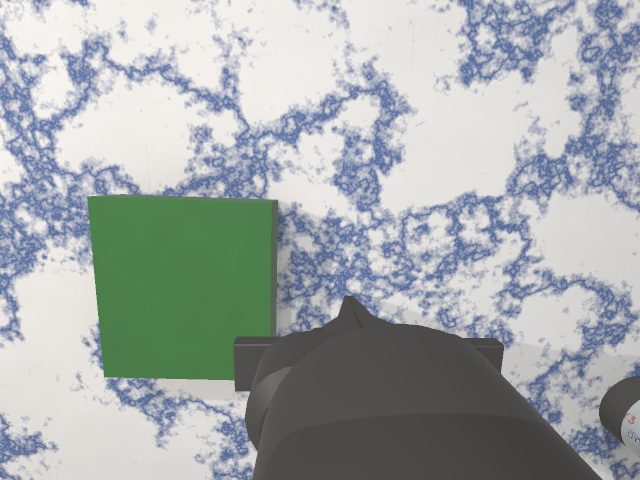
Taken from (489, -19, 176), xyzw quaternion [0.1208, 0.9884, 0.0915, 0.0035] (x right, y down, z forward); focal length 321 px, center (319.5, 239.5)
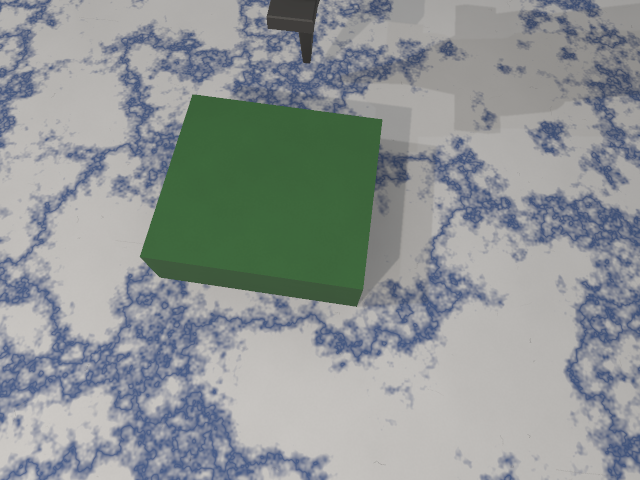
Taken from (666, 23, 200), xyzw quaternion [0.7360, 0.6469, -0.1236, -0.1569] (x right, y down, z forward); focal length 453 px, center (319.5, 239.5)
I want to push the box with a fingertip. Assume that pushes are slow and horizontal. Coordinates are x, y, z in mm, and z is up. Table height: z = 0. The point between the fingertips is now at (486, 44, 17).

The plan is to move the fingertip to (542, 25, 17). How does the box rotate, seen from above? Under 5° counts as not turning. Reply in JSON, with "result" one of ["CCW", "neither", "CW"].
{"result": "neither"}
